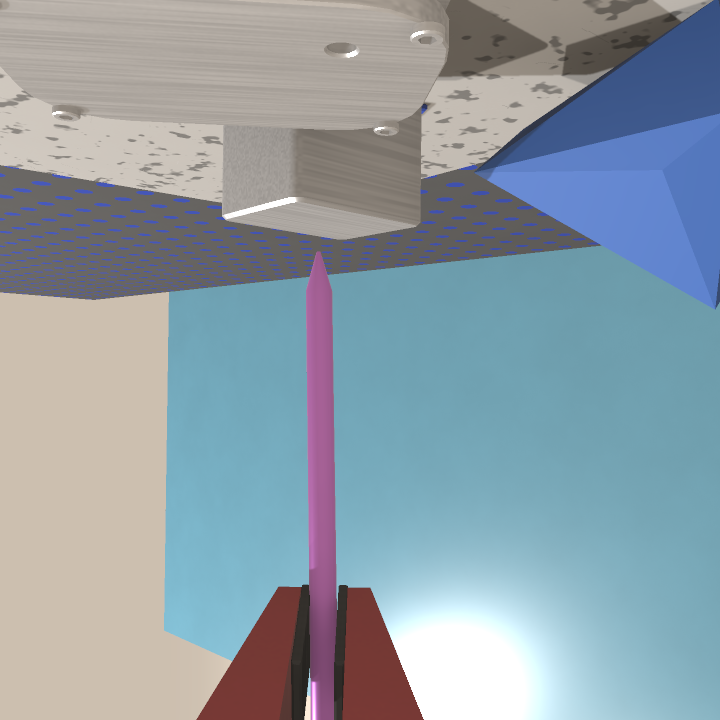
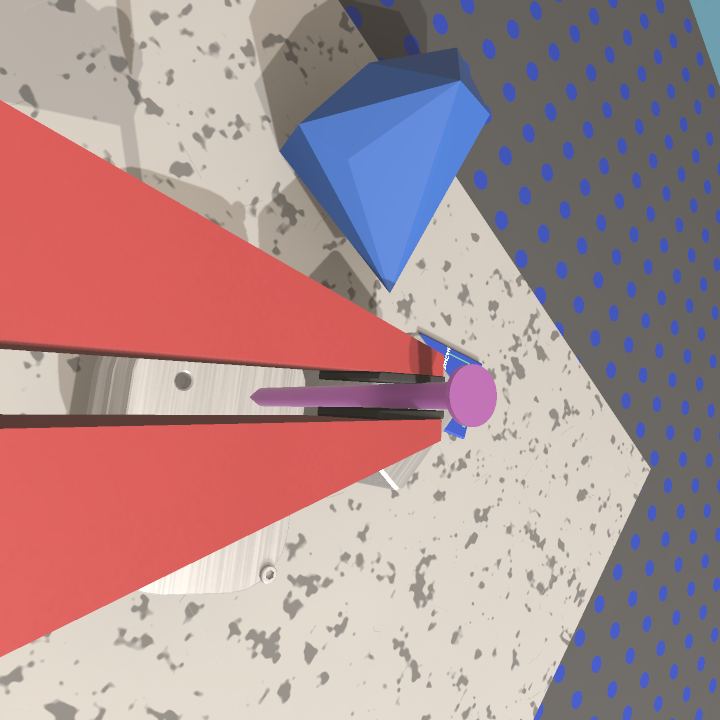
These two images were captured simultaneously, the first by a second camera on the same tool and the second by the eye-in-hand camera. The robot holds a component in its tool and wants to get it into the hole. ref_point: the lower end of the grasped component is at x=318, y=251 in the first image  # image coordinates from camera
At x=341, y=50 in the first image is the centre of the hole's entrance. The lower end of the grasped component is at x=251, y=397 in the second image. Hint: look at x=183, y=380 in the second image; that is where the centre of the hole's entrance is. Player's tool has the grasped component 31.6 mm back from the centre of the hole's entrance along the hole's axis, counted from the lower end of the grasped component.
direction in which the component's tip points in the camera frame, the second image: [-0.54, 0.05, 0.84]
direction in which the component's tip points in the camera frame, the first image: [-0.02, -1.00, 0.09]

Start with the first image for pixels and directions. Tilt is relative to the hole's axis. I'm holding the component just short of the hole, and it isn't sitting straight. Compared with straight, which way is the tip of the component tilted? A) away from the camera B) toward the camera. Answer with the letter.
A

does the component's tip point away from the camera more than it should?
yes
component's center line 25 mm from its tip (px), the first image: x=320, y=405
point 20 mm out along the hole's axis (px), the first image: x=340, y=176
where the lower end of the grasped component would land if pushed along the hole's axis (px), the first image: x=320, y=58
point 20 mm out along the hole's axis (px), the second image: x=217, y=381

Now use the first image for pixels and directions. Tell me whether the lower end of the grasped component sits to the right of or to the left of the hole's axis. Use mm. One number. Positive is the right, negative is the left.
-3.3

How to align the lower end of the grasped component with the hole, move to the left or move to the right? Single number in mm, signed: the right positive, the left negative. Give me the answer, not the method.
3.3
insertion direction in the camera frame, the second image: [-0.61, 0.01, 0.79]

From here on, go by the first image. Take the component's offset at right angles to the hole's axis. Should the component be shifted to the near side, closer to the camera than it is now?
Yes

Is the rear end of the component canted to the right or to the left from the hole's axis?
right

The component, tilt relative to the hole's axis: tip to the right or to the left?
left
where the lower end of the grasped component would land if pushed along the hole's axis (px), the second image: x=194, y=393
